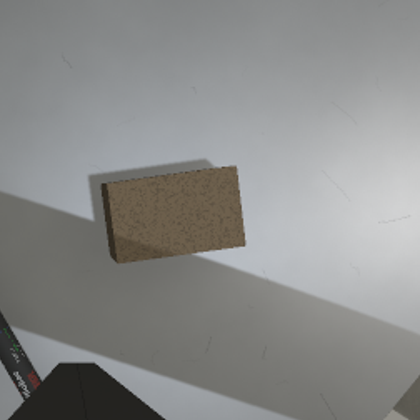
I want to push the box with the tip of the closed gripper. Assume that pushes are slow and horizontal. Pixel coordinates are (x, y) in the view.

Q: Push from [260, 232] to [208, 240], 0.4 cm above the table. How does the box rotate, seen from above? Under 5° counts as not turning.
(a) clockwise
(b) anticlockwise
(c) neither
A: a
